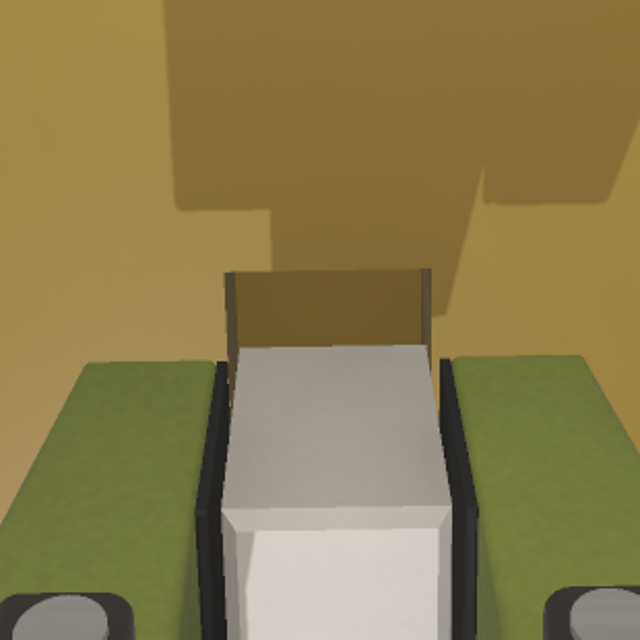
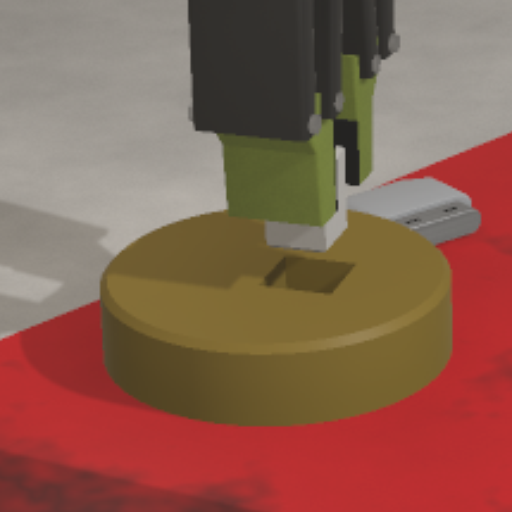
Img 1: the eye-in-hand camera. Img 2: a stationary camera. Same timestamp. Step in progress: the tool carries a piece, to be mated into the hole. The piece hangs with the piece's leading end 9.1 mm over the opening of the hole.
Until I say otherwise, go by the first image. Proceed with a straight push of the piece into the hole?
Yes. It's lined up and straight, so slide it straight in.
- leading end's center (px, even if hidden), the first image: (334, 420)
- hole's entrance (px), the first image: (329, 362)
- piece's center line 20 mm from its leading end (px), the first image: (338, 590)
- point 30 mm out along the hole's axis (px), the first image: (333, 601)
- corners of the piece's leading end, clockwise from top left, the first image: (252, 352), (412, 349), (412, 487), (257, 489)
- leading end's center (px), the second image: (307, 239)
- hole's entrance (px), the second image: (307, 274)
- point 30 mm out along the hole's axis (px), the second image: (303, 158)
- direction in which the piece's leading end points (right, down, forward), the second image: [0.03, 0.96, 0.28]
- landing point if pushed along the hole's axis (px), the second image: (308, 274)
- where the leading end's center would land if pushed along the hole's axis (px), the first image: (332, 362)
